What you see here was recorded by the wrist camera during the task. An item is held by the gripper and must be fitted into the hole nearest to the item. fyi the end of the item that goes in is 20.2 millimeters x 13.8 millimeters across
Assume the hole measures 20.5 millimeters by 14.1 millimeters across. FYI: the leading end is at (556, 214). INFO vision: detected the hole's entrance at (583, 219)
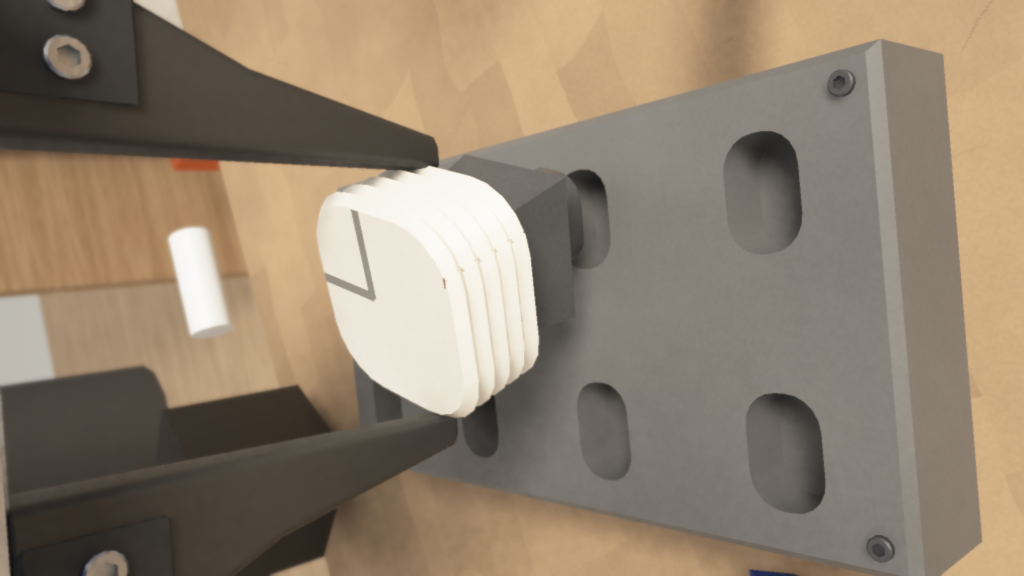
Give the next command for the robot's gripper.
Tilt the item's rear end 20° up in the image and 2° away from the camera, pivoting on its leading end. Roll it 20° counterclockwise, as seen from its rear end. Move the item 1.4 mm down in the image and 0.6 mm toward the camera. Then push it straight in.

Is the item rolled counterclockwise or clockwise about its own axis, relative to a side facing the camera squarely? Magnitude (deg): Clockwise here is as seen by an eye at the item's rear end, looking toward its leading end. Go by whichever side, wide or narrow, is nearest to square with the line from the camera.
Clockwise, 34°

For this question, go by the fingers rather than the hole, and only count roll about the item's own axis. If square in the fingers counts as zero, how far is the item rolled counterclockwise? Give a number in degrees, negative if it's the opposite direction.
-20
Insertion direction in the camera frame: [0.75, -0.09, 0.66]
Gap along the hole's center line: 7.0 mm
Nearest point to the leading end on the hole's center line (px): (559, 220)
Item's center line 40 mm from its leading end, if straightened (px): (387, 221)
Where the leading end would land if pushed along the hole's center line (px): (580, 213)
